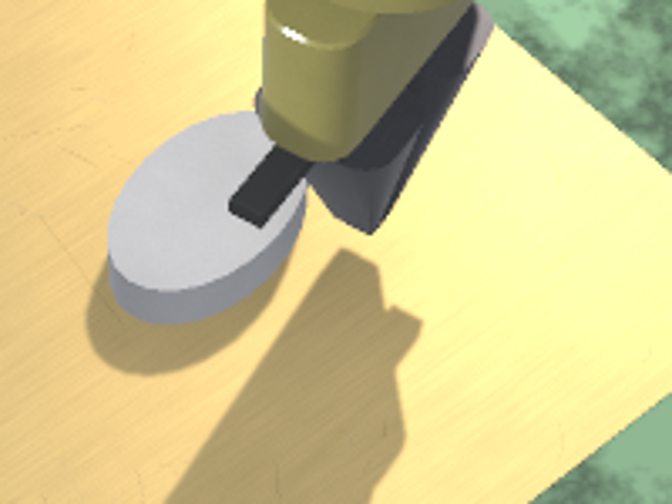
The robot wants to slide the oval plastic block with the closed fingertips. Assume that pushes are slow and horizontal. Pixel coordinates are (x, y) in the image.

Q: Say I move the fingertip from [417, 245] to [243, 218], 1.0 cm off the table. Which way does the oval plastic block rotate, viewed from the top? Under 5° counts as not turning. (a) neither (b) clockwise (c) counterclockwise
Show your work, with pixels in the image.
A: In the image, it goes mostly left.
The center of mass is at [209, 215]. Projected to the push's height, it's at [209, 210].
The push's line passes through the center of mass.
Pushing left, through the center of mass, slides it with almost no turn.
Answer: a
